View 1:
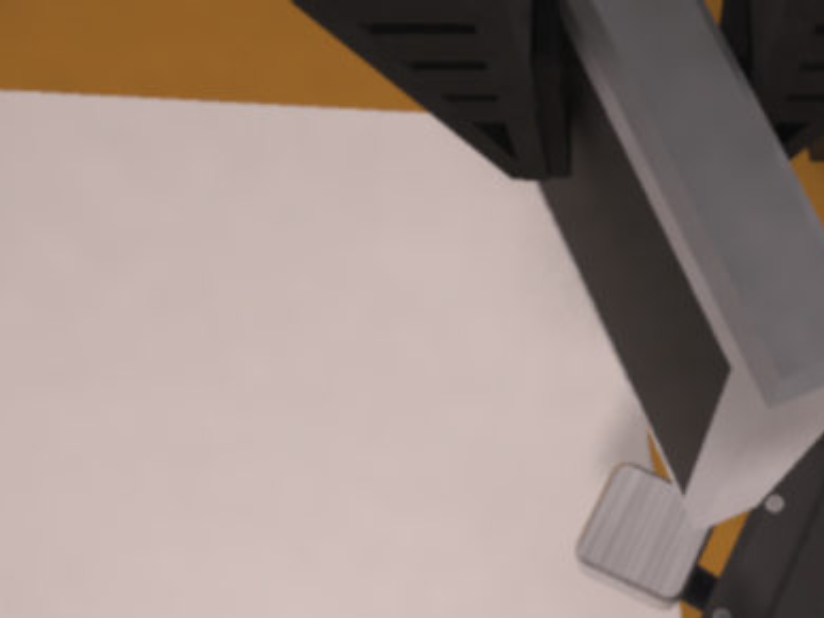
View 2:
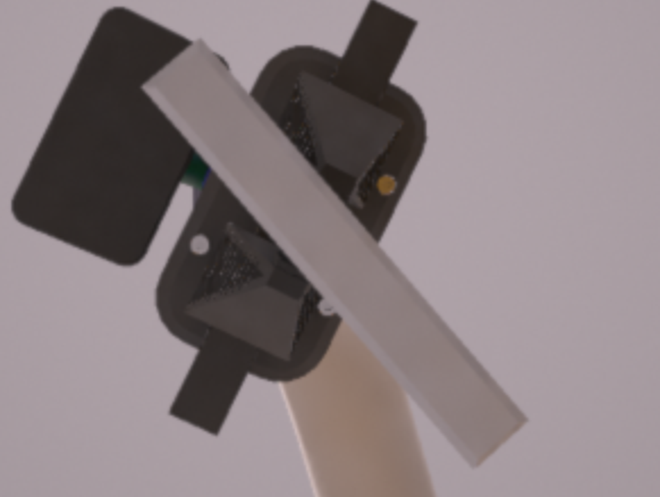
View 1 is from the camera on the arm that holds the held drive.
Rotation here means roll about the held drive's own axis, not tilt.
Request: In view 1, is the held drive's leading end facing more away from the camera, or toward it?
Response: Away
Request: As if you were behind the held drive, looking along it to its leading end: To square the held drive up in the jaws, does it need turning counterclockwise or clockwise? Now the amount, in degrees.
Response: Clockwise, 23°
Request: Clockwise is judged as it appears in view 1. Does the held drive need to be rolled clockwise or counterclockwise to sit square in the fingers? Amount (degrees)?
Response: Clockwise, 23°
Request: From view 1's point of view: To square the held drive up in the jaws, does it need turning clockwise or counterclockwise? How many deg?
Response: Clockwise, 23°
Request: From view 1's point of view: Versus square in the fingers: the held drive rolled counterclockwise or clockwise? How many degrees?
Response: Counterclockwise, 23°
